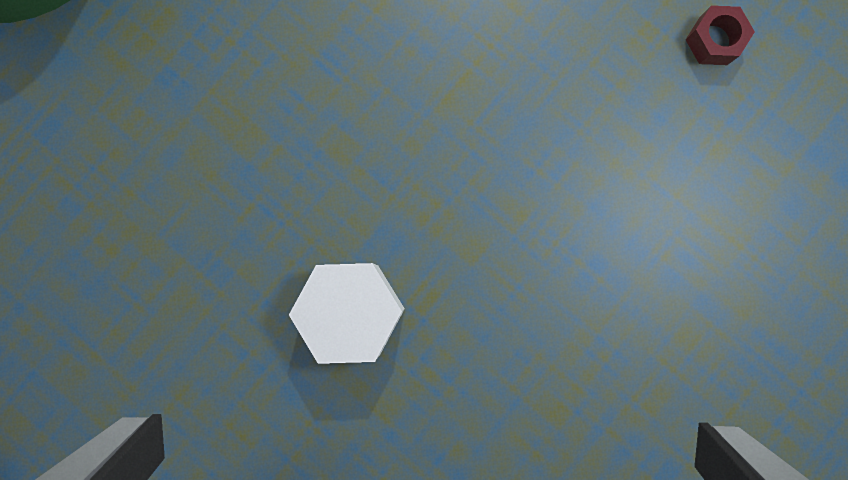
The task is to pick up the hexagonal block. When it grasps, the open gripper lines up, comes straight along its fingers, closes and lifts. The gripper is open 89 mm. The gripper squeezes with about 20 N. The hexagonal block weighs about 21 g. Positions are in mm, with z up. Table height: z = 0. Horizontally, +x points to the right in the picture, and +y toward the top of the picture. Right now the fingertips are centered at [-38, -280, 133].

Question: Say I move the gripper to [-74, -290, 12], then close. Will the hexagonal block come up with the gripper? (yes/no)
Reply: no
